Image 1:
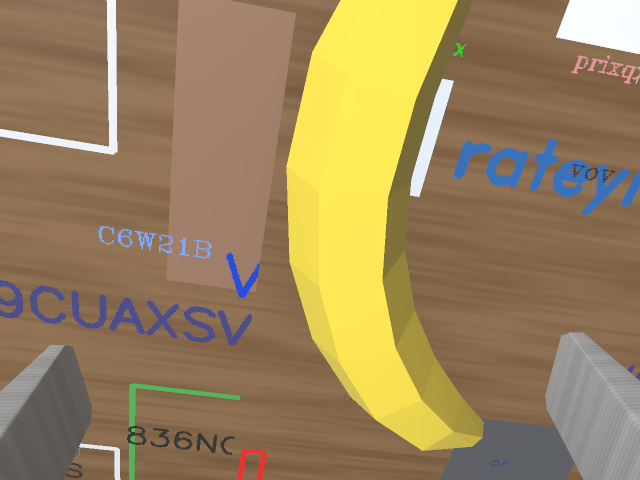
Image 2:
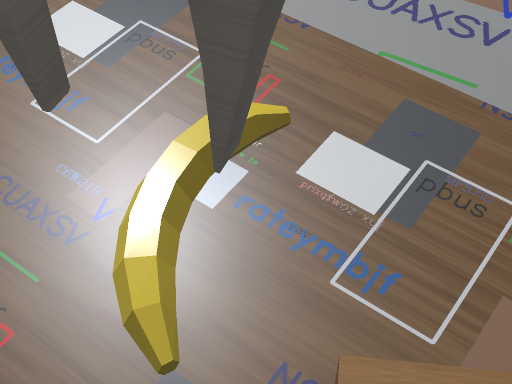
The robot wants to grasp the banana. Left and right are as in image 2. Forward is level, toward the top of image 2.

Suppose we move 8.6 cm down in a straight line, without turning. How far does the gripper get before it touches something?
About 4.9 cm
